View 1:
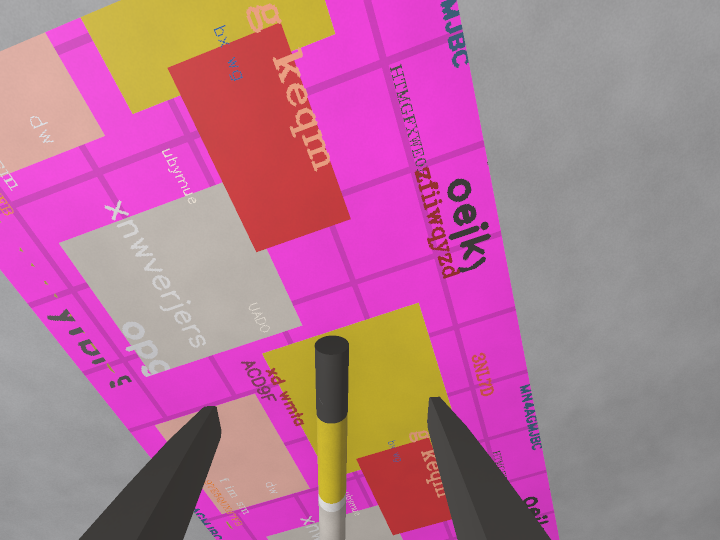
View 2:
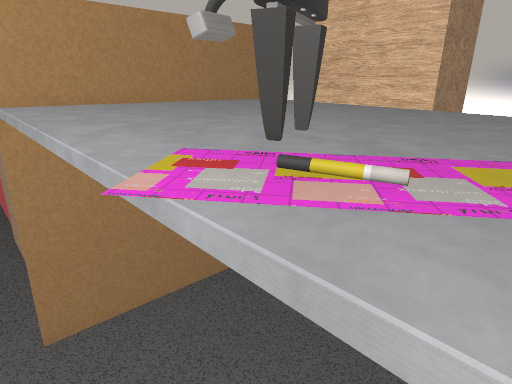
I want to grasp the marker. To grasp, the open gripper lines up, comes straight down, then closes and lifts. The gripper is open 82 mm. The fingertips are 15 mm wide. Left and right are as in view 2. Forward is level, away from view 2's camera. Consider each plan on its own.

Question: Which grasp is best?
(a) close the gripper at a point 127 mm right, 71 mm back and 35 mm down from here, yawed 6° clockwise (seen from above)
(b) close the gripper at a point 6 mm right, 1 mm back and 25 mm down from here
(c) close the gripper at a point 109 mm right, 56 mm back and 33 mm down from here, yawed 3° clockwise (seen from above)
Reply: (c)
